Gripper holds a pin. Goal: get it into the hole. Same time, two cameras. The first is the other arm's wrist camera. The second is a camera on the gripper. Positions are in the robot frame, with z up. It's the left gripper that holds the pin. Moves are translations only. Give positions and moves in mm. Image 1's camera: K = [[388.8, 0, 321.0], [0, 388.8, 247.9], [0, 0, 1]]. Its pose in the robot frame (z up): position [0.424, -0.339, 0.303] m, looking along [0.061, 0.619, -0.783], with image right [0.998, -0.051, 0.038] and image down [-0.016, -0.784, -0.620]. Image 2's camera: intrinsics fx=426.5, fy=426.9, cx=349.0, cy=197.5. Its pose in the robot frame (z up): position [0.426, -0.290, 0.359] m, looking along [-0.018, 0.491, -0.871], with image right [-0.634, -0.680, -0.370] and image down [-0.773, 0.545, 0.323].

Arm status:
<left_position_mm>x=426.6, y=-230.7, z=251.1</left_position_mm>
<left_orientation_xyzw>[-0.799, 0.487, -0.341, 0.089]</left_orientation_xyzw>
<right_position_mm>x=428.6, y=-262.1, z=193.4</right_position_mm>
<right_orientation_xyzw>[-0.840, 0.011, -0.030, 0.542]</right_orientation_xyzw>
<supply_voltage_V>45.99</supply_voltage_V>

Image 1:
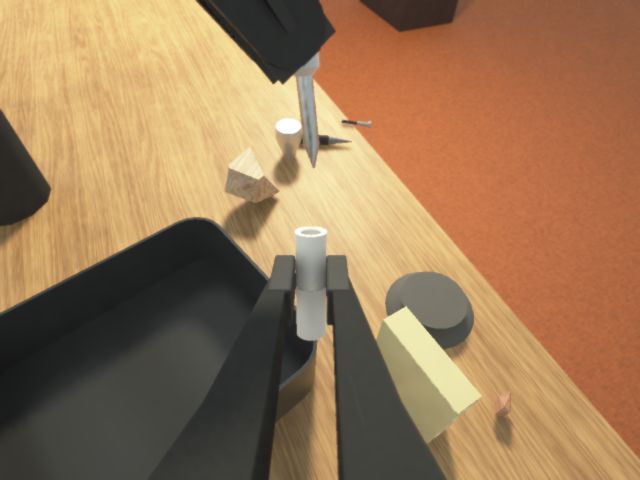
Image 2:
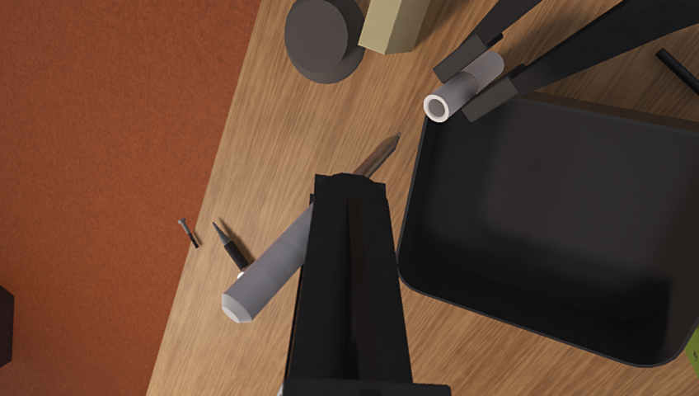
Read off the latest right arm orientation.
[-0.840, 0.011, -0.030, 0.542]
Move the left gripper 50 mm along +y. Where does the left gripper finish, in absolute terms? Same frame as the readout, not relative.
x=426.6, y=-180.7, z=251.1
